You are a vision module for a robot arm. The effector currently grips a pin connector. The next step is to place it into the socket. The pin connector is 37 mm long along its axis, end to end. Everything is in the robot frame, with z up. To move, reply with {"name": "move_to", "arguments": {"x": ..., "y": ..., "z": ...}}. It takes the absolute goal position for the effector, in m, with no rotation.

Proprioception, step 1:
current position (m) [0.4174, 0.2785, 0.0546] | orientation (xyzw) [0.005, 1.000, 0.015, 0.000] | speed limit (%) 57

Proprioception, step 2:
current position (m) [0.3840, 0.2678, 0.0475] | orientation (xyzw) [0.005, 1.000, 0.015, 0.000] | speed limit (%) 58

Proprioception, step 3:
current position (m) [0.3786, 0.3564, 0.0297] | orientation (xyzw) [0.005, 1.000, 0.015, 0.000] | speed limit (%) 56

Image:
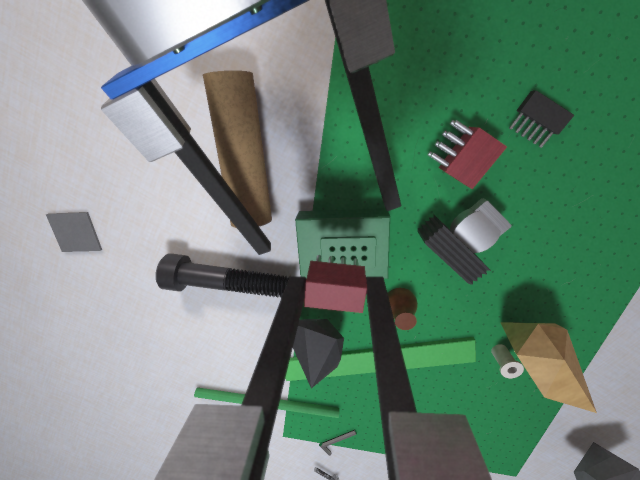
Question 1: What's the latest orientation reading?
[0.005, 1.000, 0.015, 0.000]
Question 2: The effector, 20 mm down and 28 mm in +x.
{"name": "move_to", "arguments": {"x": 0.4066, "y": 0.3564, "z": 0.0097}}
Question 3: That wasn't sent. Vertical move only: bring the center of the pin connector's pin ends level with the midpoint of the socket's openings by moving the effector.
{"name": "move_to", "arguments": {"x": 0.3786, "y": 0.3564, "z": -0.0004}}
